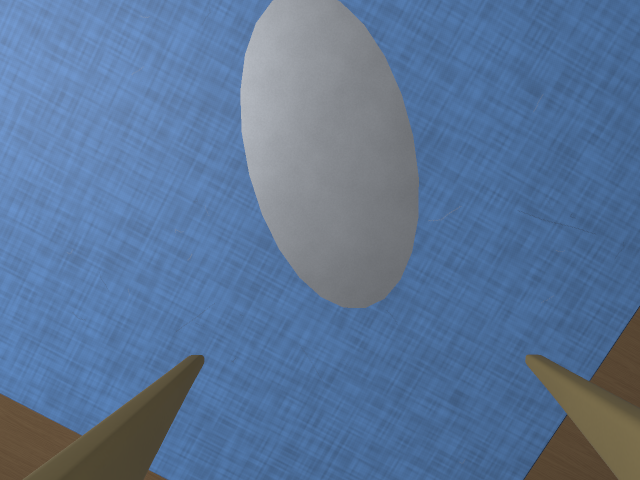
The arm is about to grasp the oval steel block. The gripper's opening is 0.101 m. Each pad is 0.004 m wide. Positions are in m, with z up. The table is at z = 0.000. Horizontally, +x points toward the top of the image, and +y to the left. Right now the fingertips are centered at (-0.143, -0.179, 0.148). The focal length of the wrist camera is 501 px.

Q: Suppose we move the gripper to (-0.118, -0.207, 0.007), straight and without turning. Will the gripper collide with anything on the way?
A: Yes
